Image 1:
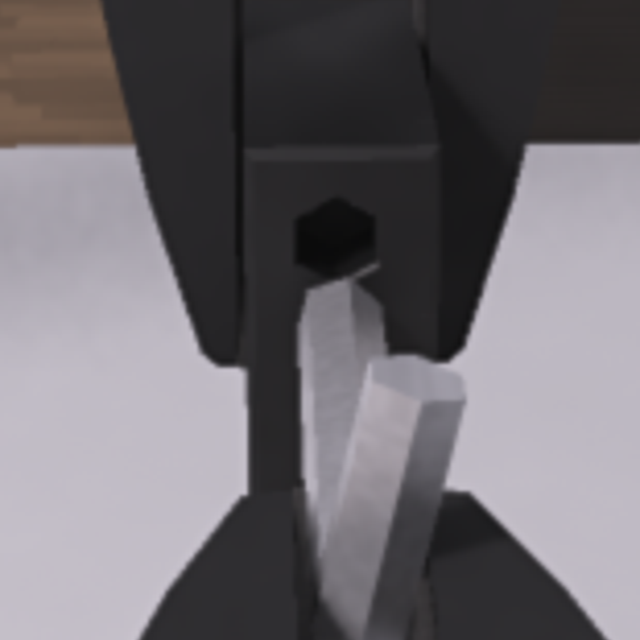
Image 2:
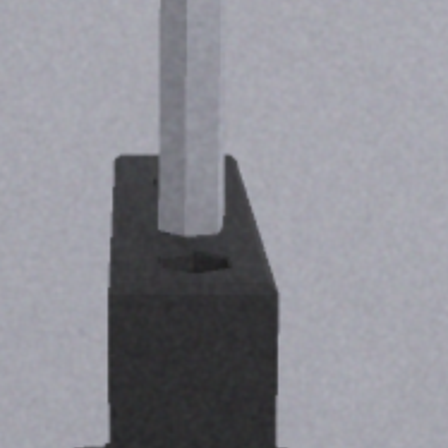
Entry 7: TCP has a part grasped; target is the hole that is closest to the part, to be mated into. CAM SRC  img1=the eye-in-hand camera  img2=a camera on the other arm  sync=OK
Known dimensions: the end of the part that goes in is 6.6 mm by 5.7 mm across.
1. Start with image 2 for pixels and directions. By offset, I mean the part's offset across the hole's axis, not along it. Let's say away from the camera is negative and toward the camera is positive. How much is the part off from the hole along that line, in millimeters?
-5 mm
